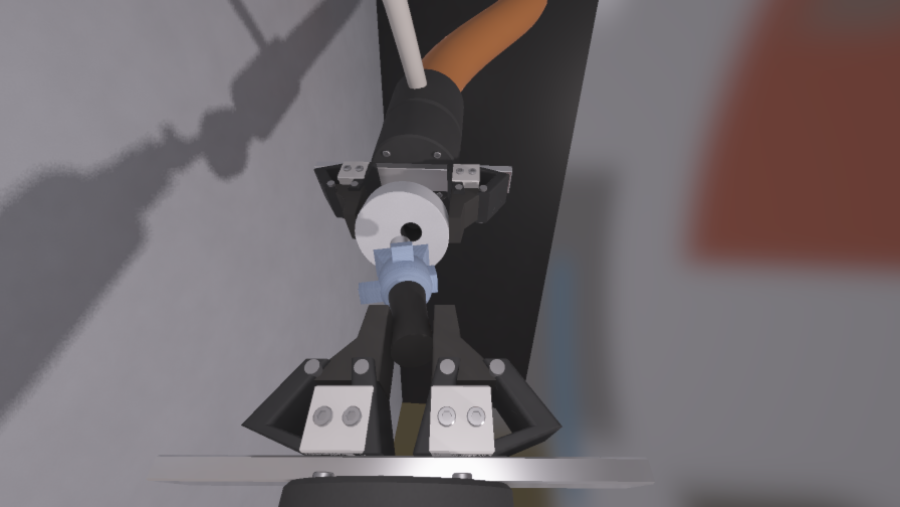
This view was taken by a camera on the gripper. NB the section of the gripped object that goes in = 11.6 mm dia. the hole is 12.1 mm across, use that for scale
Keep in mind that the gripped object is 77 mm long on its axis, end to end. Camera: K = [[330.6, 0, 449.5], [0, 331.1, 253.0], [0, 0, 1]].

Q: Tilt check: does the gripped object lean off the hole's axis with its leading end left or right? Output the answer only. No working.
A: Left
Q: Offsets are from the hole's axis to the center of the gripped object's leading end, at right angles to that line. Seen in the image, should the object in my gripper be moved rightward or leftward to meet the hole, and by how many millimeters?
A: Rightward, 4.0 mm
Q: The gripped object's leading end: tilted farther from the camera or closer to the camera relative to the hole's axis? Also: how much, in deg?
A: 5° farther
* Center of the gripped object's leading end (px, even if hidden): (400, 245)
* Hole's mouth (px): (411, 232)
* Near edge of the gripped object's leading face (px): (402, 235)
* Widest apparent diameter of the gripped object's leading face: 21 px
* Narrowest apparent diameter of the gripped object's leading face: 18 px
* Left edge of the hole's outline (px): (401, 229)
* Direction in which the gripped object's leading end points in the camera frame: [-0.19, -0.49, 0.85]
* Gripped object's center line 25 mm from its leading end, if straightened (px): (393, 270)
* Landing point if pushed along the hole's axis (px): (404, 231)
